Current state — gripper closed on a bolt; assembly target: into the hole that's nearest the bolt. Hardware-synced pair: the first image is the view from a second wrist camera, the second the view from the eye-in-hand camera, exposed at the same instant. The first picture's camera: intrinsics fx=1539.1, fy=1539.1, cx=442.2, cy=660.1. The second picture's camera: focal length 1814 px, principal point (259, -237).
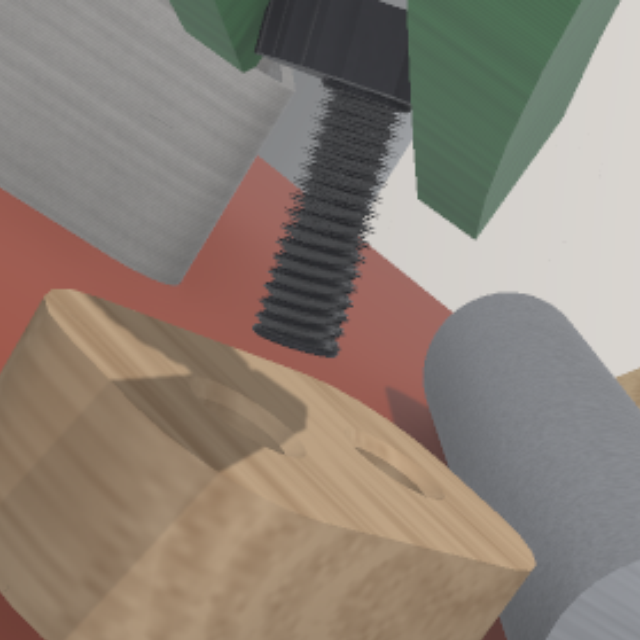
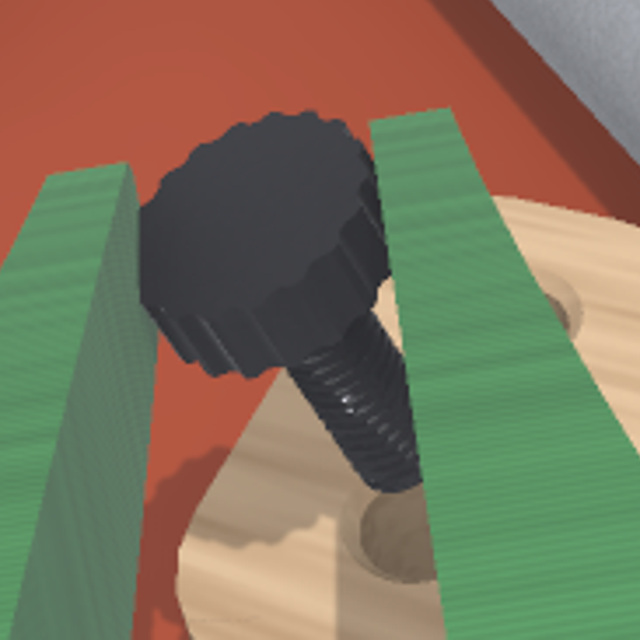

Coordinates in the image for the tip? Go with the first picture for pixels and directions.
(294, 343)

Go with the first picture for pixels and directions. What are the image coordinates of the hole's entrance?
(248, 417)

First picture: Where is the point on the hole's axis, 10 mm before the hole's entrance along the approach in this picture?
(309, 321)

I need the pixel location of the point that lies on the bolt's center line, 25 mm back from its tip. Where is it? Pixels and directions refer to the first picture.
(380, 46)

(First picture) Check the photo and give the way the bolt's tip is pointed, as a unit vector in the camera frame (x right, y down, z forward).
[-0.31, 0.91, 0.29]

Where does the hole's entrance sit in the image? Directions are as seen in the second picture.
(415, 517)

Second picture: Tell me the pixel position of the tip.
(402, 450)

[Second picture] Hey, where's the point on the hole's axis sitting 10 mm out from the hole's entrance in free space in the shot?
(398, 429)

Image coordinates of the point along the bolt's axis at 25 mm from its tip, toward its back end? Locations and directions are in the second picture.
(260, 234)

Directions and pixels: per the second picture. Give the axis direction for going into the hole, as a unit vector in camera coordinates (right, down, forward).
[0.17, 0.87, 0.47]

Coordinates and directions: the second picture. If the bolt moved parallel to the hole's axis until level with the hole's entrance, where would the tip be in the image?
(415, 517)

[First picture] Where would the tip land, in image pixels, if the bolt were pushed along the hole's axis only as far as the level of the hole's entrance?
(248, 417)

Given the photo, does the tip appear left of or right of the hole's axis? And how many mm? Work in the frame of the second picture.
0.0 mm

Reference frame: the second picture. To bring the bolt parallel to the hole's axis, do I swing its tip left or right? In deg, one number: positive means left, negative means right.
16.5

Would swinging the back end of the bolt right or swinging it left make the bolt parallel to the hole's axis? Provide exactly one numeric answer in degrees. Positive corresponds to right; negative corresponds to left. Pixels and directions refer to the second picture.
16.5

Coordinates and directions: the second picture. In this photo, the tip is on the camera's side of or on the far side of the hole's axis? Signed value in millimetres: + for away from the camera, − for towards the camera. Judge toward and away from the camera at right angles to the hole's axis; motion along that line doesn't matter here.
-0.1
